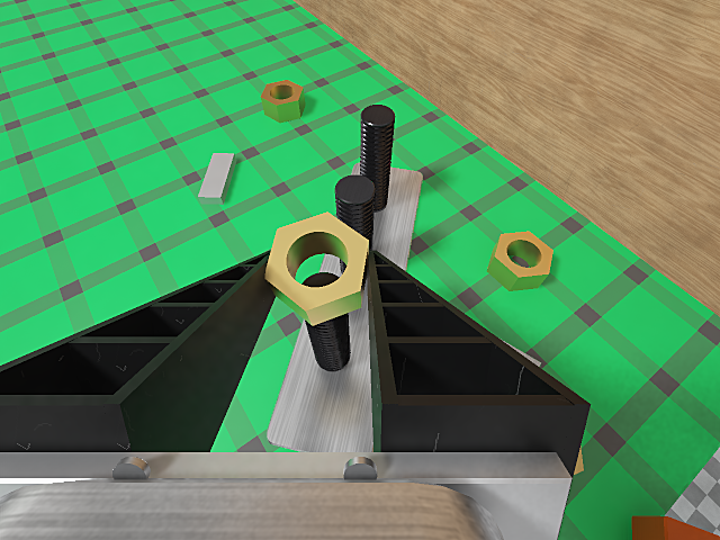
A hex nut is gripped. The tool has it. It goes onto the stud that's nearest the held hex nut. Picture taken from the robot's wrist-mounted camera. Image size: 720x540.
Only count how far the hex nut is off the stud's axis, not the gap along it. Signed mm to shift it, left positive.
1.0 mm
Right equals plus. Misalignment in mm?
1.0 mm
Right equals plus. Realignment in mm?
-1.0 mm
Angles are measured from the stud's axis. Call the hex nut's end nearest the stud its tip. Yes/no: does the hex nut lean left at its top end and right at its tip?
yes
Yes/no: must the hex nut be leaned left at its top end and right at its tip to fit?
no
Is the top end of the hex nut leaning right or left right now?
Left
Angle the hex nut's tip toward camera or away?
toward
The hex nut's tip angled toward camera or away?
away
